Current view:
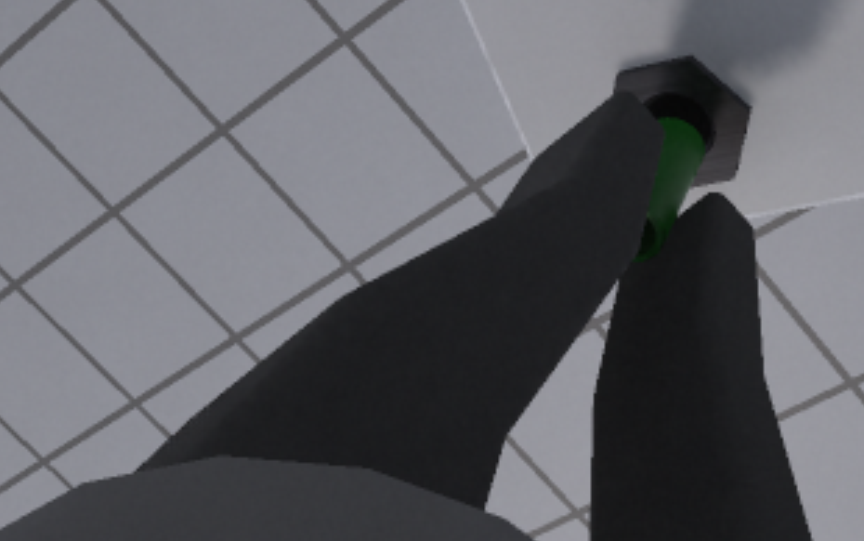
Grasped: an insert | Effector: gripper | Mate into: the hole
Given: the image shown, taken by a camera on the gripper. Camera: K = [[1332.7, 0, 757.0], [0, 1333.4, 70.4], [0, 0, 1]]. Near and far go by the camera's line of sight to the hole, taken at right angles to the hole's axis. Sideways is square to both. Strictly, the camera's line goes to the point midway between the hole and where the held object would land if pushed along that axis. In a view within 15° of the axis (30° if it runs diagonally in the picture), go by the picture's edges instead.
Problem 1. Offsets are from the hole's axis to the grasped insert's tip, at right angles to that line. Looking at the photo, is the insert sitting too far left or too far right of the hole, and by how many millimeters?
Too far right, 0.7 mm
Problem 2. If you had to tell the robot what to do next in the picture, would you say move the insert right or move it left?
I'd say move it left.
